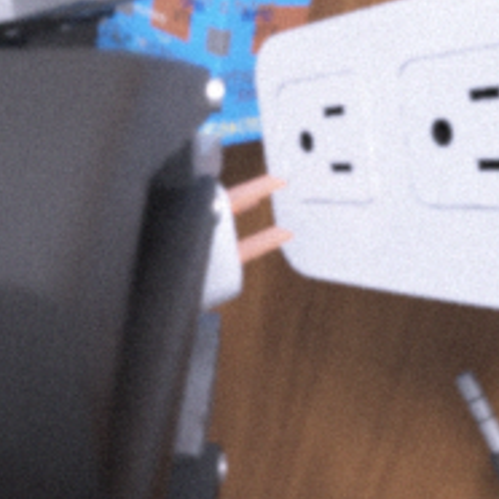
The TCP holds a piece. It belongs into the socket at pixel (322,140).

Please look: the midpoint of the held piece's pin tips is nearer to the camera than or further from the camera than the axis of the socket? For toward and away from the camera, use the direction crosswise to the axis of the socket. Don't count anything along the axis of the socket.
Further

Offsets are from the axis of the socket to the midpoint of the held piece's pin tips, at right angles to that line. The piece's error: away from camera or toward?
Away from the camera.

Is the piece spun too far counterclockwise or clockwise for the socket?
Clockwise

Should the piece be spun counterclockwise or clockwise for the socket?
Counterclockwise

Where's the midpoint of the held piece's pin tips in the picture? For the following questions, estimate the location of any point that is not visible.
(268, 201)

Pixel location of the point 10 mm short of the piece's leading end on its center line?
(233, 216)

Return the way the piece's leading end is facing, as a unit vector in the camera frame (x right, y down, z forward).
[0.76, -0.26, 0.59]

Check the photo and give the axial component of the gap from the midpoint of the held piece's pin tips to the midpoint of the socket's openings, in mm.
9.7

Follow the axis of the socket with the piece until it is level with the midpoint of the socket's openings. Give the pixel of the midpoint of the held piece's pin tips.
(300, 193)
